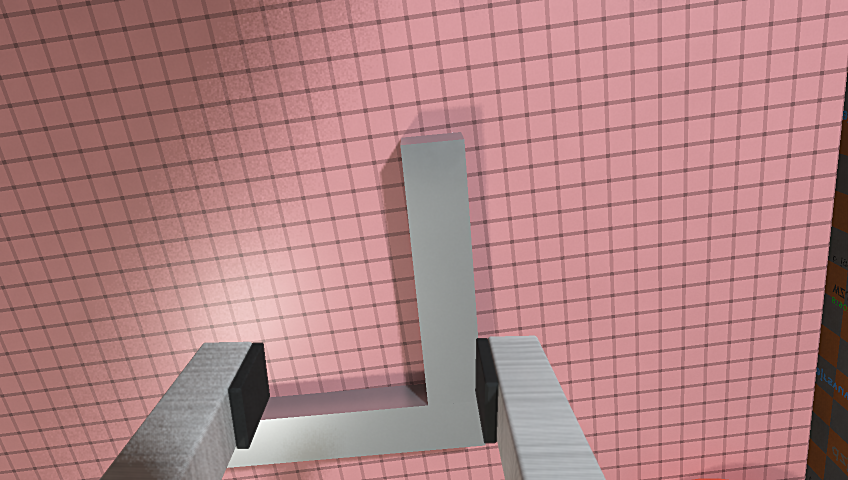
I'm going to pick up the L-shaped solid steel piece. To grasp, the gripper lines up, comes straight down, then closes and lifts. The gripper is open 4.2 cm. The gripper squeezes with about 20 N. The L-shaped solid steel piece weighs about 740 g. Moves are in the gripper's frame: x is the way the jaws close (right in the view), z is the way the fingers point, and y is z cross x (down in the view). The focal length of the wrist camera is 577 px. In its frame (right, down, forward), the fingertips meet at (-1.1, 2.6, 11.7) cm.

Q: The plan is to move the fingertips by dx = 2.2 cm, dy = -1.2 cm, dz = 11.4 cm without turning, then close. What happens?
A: It swings in the fingers, since they grip too far from its center of mass.

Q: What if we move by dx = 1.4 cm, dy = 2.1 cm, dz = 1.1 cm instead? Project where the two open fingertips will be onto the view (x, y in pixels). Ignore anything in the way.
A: (349, 421) and (529, 417)

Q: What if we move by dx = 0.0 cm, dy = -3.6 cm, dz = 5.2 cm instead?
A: (299, 144) and (458, 141)

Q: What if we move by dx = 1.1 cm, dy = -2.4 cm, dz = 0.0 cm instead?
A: (311, 255) and (534, 251)
